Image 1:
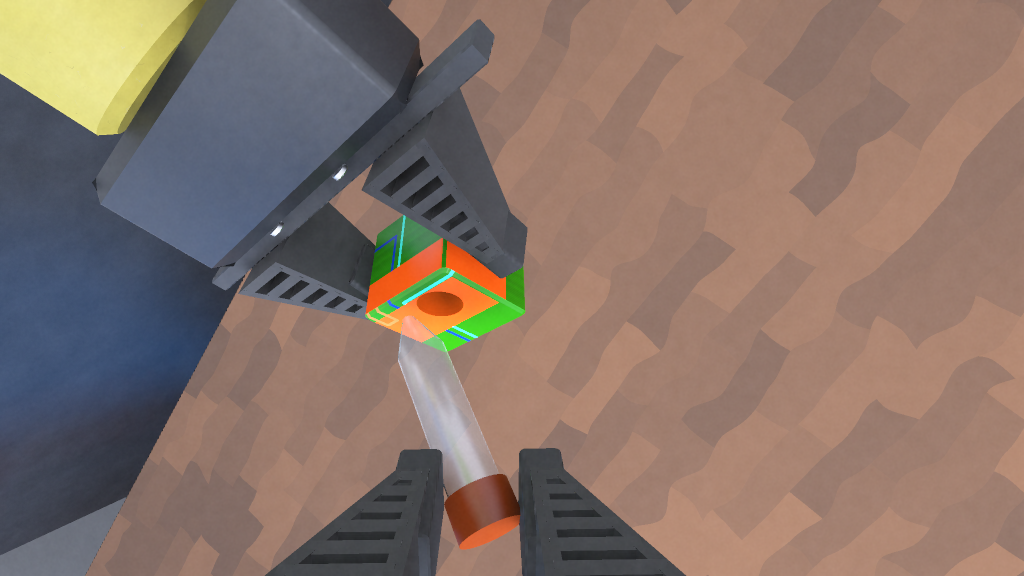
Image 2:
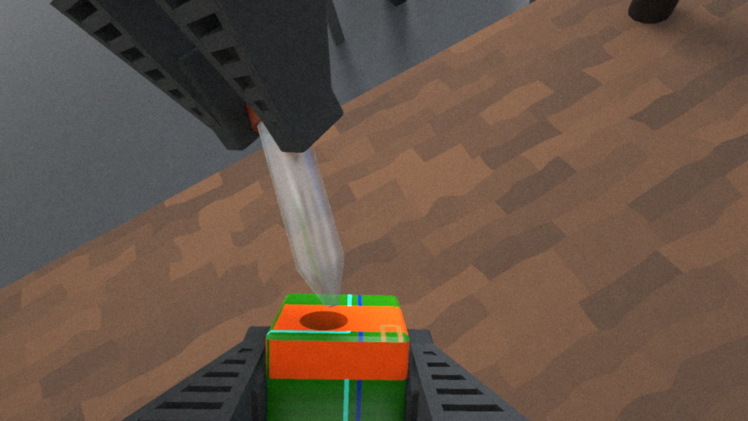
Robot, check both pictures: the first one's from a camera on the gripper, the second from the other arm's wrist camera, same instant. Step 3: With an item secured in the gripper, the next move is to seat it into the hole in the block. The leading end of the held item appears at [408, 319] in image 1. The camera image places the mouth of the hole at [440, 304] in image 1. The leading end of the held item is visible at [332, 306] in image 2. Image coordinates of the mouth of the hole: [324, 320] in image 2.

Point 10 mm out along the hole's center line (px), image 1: [438, 331]
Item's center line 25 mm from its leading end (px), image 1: [435, 388]
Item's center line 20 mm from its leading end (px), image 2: [313, 237]
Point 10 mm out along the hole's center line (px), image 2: [324, 288]
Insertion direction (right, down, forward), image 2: [-0.04, 0.99, 0.13]
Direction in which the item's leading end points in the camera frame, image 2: [0.28, 0.95, -0.10]
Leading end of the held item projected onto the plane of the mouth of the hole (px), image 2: [332, 333]
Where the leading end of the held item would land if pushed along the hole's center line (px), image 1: [410, 296]
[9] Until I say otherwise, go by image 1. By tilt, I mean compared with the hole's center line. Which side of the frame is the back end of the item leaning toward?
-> Right
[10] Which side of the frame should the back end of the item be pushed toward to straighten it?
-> Left
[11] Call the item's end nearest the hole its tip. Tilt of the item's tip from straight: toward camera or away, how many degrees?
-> Away, 6°
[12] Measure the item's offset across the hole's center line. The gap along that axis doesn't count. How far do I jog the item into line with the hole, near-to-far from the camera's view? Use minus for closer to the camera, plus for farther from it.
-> +3 mm
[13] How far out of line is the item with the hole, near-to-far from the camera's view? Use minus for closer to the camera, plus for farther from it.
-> -3 mm
